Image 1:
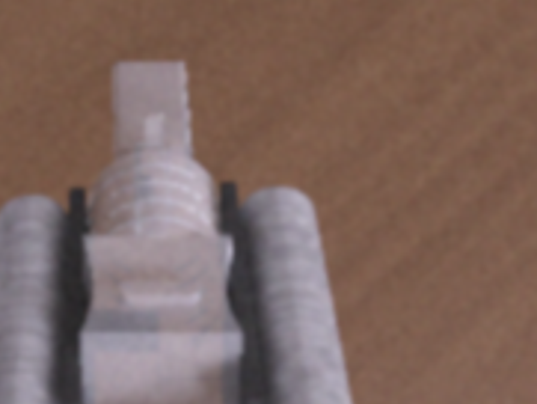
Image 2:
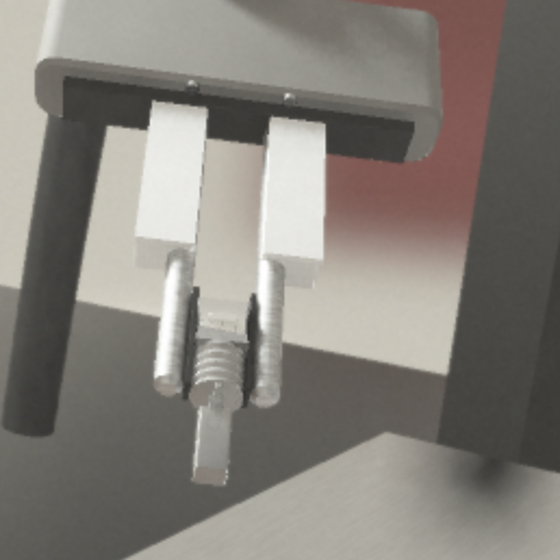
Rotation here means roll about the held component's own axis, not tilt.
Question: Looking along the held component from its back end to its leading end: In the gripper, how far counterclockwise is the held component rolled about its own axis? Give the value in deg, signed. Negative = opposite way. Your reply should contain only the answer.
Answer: -2

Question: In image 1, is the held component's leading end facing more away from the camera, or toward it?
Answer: Away

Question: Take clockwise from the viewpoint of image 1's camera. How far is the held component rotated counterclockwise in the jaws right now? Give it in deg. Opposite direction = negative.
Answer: -2
